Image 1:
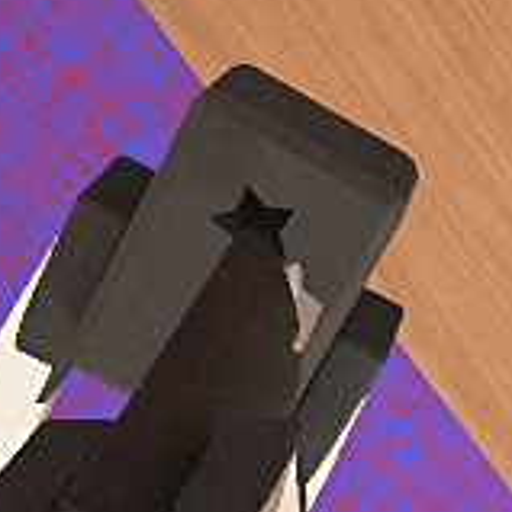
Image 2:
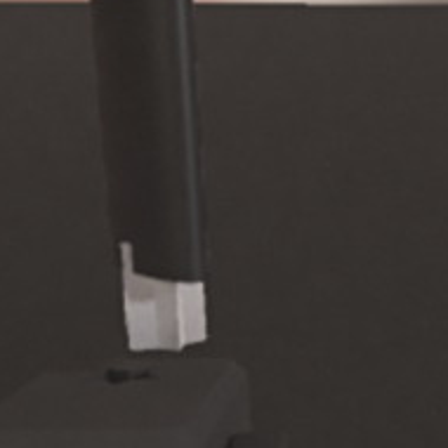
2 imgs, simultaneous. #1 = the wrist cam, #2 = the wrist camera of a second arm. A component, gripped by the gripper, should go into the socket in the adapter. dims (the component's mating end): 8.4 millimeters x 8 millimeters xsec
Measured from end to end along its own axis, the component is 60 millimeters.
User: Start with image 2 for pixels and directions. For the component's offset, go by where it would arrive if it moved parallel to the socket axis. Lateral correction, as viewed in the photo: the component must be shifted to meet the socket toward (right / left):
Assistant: Left
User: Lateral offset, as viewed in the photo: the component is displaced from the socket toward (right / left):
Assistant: Right
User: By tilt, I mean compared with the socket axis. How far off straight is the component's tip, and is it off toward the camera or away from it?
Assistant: 3.7°, away from the camera
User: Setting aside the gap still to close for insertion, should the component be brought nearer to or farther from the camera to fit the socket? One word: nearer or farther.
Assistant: farther
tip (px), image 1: [279, 294]
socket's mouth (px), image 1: [254, 227]
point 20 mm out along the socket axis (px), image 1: [210, 288]
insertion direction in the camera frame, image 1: [-0.02, -0.39, 0.92]
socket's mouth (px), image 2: [123, 375]
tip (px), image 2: [163, 342]
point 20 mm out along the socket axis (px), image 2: [107, 190]
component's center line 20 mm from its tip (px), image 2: [149, 148]
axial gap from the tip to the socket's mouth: 4.3 mm
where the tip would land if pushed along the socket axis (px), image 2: [166, 381]
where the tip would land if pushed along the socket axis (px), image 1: [287, 281]
